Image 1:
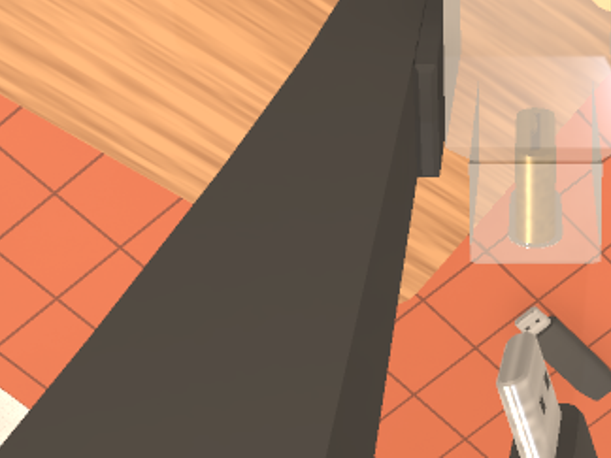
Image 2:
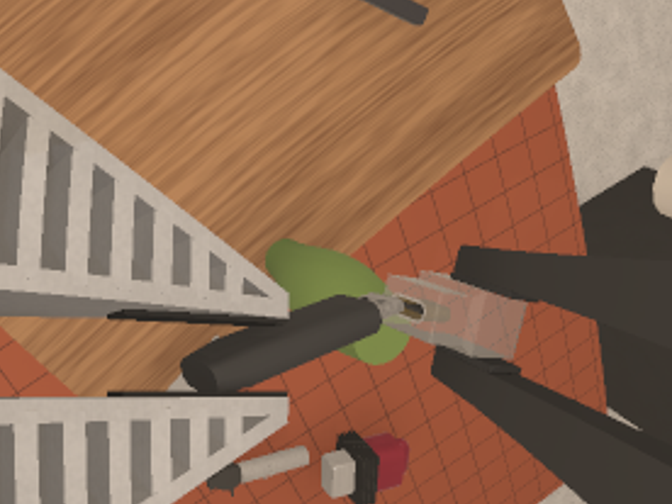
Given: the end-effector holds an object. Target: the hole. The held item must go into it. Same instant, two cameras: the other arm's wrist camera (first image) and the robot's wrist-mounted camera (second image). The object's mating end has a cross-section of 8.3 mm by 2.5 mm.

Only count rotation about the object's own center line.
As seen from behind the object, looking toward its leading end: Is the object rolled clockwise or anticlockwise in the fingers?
Clockwise
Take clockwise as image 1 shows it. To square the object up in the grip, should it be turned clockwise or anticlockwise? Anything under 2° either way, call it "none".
Clockwise
